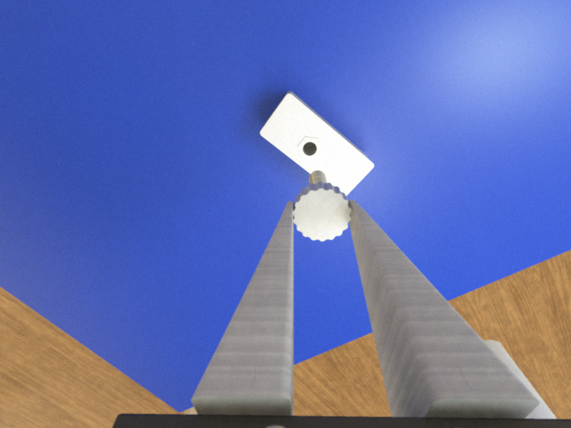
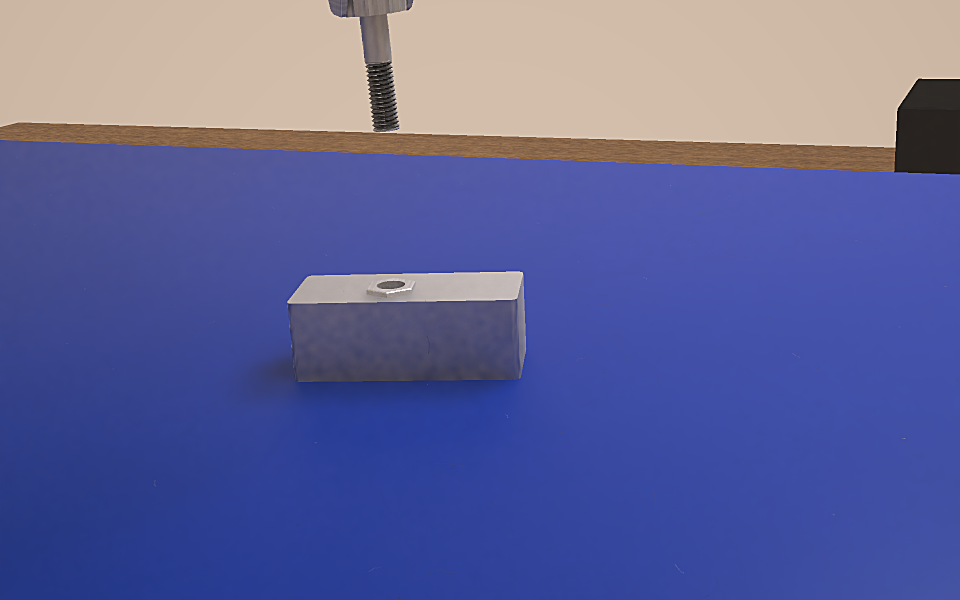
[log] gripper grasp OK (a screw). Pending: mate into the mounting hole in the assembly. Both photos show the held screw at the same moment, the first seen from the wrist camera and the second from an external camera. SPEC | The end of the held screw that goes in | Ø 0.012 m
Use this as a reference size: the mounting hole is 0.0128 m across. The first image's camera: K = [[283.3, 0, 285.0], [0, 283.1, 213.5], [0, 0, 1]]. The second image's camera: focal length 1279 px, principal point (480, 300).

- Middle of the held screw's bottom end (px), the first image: (317, 178)
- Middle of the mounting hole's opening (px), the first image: (309, 148)
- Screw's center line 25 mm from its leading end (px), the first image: (319, 191)
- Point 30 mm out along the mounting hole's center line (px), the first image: (311, 158)
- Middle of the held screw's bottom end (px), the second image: (386, 129)
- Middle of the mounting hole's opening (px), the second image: (390, 284)
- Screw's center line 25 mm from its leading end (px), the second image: (379, 71)
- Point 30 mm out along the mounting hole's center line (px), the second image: (386, 219)
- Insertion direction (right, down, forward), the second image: [0.05, 0.95, 0.30]
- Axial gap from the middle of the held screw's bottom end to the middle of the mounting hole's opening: 70 mm
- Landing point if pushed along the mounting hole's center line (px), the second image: (397, 285)
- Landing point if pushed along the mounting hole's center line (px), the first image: (311, 151)

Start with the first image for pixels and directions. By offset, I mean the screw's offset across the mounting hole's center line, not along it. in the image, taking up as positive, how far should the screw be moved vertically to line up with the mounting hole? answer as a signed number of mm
+3 mm

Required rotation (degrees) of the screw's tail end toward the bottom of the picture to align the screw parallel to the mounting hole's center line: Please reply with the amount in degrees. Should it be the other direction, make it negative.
+1

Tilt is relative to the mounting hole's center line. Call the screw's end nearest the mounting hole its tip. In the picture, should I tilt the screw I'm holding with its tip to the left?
Yes

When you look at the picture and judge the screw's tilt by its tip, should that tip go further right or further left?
The tip should go further left.
